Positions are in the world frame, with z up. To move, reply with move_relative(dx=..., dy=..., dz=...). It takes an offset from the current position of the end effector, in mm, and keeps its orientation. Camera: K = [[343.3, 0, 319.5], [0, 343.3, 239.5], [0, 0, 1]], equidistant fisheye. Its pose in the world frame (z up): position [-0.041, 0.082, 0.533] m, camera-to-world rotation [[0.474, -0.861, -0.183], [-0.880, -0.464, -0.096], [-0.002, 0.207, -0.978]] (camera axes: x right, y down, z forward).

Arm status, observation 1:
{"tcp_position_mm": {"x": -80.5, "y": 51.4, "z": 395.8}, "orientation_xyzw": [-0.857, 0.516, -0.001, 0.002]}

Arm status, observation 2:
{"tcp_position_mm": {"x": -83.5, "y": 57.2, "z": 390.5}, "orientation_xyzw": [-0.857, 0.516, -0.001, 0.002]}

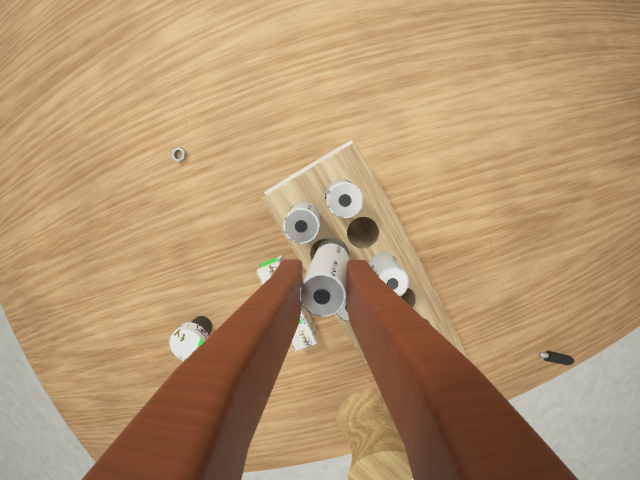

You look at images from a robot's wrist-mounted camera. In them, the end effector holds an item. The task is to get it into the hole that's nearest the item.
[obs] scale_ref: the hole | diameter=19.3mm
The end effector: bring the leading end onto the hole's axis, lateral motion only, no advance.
move_relative(dx=-4.6, dy=1.8, dz=0.0)
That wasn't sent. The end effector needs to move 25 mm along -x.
move_relative(dx=-25.0, dy=0.0, dz=0.0)
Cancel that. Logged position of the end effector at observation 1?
{"x": -80.5, "y": 51.4, "z": 395.8}
